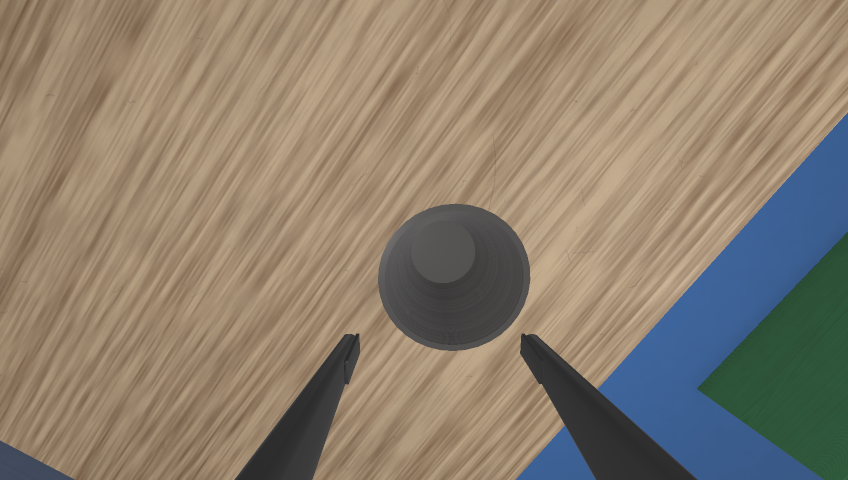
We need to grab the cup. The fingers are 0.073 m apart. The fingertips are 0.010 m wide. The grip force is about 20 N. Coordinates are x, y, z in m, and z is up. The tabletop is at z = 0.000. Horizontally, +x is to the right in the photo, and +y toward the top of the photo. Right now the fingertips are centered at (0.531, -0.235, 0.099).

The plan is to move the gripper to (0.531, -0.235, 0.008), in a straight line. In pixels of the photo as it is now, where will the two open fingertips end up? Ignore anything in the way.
(384, 281) and (479, 282)

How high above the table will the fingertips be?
0.008 m

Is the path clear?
No.

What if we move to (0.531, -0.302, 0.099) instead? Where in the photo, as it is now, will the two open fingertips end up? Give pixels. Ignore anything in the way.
(364, 469) and (513, 468)

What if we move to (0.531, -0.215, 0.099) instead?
(358, 302) and (522, 302)

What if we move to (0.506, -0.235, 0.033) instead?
(342, 293) and (450, 293)

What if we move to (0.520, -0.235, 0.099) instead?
(334, 343) and (494, 343)
